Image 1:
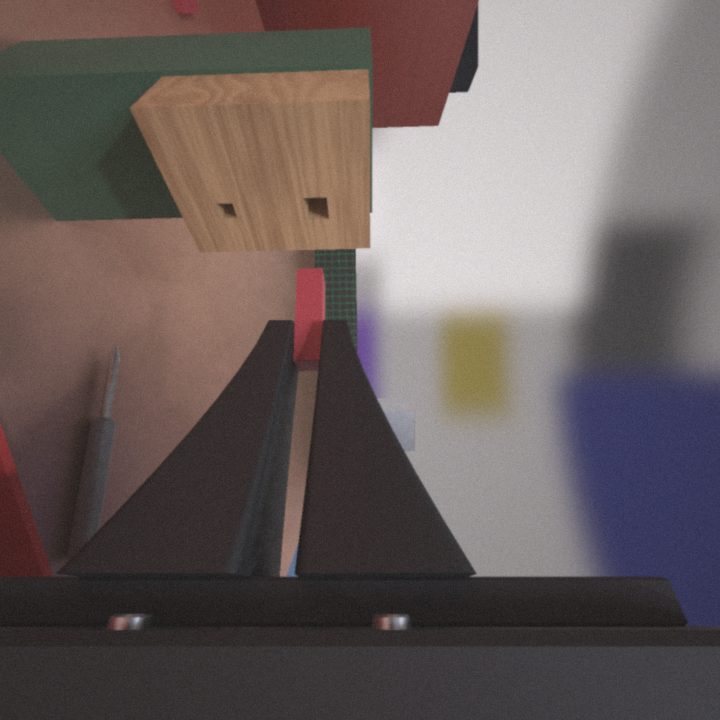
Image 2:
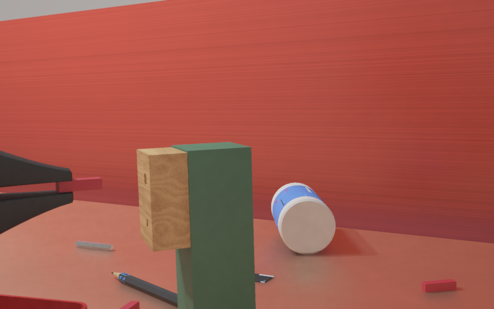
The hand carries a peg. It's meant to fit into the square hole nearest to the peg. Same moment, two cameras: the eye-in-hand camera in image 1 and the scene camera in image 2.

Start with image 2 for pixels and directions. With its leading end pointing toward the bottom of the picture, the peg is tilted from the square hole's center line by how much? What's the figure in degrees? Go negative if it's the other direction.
0
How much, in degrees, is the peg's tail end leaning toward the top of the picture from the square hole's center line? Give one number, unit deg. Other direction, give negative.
0
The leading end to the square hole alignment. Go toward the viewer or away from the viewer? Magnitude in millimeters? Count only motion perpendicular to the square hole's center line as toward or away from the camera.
away, 3.0 mm
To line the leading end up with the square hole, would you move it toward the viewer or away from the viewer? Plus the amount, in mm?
away, 3.0 mm
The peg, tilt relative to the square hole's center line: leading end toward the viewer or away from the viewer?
away
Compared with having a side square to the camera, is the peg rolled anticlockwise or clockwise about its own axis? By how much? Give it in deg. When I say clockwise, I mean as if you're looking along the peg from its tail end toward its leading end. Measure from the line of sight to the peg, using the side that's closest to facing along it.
Can't tell exactly from this view: somewhere between 15° clockwise and 28° anticlockwise. A closer look or another angle would help.
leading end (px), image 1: [311, 275]
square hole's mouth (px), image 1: [316, 208]
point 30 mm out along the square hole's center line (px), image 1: [308, 268]
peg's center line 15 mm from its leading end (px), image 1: [310, 322]
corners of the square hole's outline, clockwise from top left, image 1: [303, 197], [326, 197], [329, 219], [306, 219]
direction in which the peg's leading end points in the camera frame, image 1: [-0.04, -0.92, 0.40]
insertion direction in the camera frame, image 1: [0.00, -0.81, 0.59]
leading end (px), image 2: [100, 182]
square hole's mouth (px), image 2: [145, 179]
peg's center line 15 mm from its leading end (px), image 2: [77, 184]
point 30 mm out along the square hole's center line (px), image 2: [99, 182]
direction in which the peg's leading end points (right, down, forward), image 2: [0.85, -0.05, 0.53]
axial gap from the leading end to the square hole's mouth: 29.5 mm
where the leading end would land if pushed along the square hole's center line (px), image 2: [146, 179]
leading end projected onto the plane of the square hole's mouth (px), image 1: [318, 217]
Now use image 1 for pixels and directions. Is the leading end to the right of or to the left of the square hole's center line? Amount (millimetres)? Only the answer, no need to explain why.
right, 1.0 mm
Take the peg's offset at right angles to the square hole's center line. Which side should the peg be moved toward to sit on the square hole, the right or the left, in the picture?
left
